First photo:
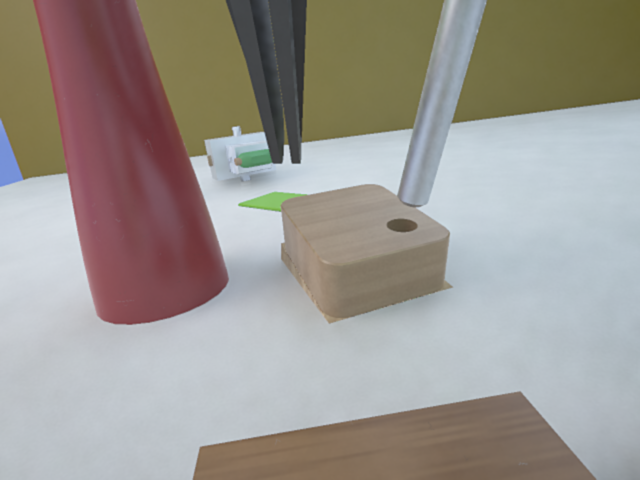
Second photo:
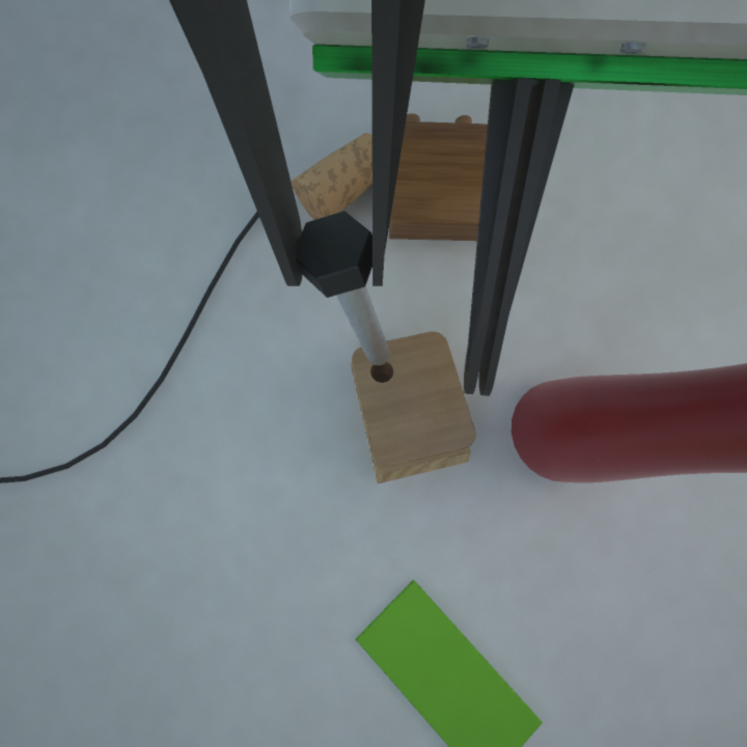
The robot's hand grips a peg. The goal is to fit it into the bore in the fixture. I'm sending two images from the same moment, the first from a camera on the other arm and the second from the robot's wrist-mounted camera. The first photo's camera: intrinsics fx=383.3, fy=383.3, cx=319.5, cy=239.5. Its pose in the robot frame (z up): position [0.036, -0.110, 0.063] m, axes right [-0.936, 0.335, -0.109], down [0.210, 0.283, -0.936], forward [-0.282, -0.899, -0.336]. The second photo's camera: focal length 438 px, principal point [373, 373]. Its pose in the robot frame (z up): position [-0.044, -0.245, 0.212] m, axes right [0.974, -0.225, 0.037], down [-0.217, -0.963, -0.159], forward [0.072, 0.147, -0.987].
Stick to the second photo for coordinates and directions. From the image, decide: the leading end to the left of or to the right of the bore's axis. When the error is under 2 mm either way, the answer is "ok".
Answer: ok

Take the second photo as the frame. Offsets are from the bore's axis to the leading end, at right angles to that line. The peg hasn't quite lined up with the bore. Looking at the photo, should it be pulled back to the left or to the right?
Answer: It should be pulled back to the right.

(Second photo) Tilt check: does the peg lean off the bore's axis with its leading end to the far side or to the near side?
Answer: near side

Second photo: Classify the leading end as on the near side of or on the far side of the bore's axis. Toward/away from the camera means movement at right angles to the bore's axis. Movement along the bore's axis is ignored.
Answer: far side
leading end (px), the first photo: [411, 202]
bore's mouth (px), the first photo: [401, 225]
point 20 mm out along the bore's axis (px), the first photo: [405, 166]
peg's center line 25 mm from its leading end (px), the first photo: [433, 121]
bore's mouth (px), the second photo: [382, 371]
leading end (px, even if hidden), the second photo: [379, 356]
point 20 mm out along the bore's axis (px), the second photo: [382, 355]
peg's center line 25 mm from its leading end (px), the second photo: [368, 330]
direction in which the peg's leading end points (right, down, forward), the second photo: [0.18, 0.34, 0.92]
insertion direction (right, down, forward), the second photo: [0.00, 0.31, 0.95]
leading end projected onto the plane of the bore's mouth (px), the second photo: [378, 363]
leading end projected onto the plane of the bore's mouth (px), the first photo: [409, 229]

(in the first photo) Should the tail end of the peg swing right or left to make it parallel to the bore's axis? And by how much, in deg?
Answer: 10 degrees left

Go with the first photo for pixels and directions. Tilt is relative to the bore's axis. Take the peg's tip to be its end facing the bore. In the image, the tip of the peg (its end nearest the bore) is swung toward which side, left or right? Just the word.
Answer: left
